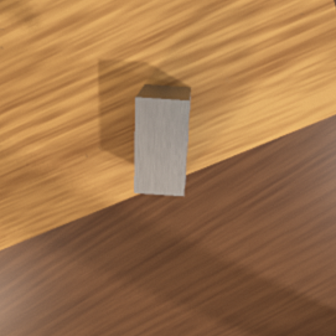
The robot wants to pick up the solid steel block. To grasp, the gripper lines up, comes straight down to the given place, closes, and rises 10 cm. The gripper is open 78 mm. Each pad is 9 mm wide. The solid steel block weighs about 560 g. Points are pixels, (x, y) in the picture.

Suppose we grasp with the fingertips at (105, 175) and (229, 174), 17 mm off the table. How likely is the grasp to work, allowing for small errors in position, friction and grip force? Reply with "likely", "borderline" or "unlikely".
likely
